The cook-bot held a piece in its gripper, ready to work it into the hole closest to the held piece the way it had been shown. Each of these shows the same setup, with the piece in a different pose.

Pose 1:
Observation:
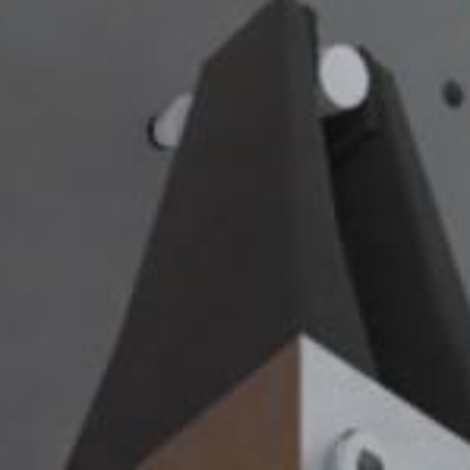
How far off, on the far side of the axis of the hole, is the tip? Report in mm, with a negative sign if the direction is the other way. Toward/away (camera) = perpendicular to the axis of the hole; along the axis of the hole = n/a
0
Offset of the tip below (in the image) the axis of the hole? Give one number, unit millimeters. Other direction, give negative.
0
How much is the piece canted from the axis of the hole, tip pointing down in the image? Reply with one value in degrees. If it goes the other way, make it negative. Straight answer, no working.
0
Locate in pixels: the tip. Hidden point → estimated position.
[167, 129]

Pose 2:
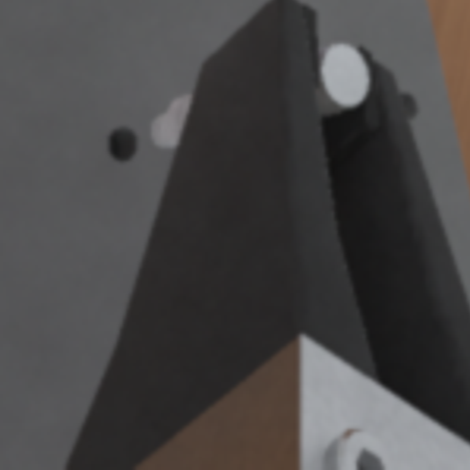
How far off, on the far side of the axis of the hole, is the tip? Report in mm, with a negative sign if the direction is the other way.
0
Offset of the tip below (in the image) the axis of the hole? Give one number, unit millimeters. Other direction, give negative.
0
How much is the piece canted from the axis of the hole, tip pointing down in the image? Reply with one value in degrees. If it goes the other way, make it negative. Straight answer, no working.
-1
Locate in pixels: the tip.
[164, 131]

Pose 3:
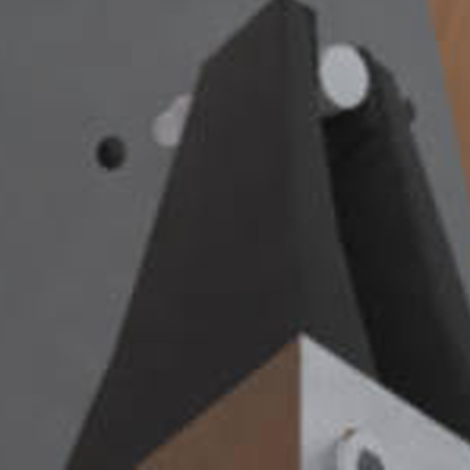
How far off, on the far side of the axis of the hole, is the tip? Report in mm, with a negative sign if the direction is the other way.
1
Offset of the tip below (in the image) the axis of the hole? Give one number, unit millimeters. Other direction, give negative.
-1
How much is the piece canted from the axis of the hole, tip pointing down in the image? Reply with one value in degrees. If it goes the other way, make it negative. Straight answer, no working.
0
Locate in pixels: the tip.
[167, 129]

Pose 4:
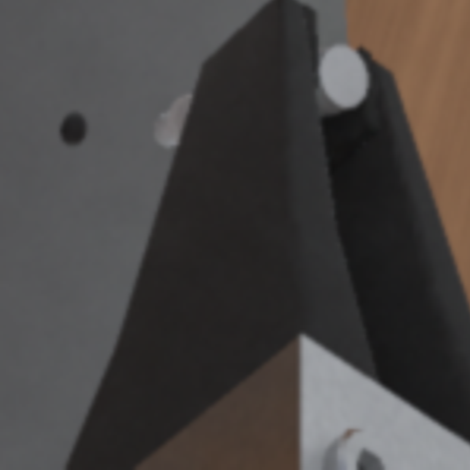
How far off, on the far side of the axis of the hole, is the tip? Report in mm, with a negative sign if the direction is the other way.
2
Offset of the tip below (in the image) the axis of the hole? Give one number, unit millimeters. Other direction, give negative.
0
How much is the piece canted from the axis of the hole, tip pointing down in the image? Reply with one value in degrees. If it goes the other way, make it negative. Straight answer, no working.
7
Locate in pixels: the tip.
[167, 129]

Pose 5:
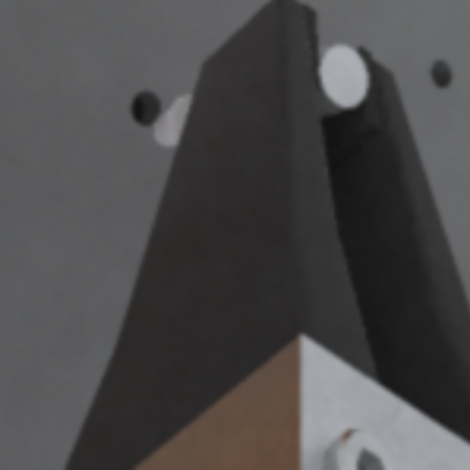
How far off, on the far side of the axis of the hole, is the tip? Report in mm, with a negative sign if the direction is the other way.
0
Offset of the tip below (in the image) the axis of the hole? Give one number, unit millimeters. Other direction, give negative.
4
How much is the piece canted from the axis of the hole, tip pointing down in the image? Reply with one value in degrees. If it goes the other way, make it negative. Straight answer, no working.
4
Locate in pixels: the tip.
[167, 129]

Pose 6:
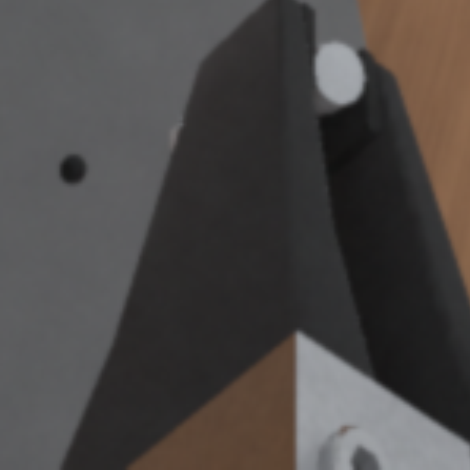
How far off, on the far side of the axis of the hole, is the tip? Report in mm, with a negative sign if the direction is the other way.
-1
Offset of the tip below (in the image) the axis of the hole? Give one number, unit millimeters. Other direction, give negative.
2
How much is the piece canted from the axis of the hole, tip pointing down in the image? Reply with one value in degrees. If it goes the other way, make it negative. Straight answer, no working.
2
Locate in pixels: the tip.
[183, 139]

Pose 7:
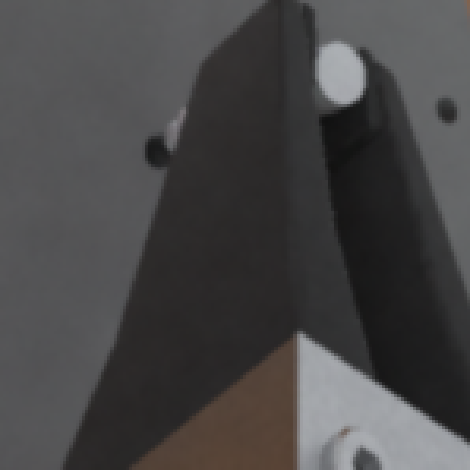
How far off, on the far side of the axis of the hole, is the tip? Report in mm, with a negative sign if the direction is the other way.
1
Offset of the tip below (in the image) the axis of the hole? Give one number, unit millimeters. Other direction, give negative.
-1
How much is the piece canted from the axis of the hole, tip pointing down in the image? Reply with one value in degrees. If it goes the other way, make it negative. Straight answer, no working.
3
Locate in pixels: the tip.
[178, 137]
